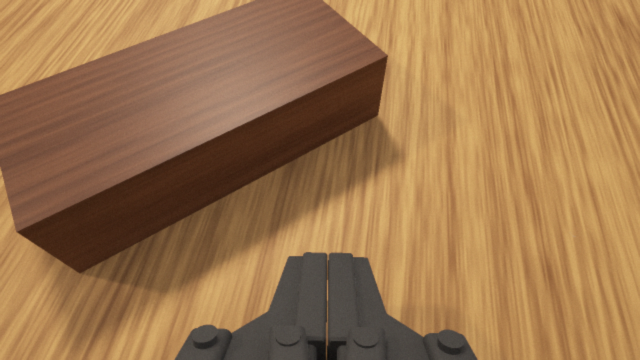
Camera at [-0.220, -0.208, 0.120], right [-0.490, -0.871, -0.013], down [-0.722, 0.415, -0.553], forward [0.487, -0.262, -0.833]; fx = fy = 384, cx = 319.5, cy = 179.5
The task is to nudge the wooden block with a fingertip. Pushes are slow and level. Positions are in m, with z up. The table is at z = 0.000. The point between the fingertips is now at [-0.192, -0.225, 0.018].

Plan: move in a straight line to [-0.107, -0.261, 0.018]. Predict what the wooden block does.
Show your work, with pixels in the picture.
The push goes from [327, 285] to [298, 62].
In the picture, it goes mostly up.
The center of mass is at [205, 109]. Projected to the push's height, it's at [203, 103].
The push's line passes right of the center of mass.
Pushing up, right of the center of mass, turns it counterclockwise.
Answer: It slides, and turns counterclockwise by about 30° (seen from above).
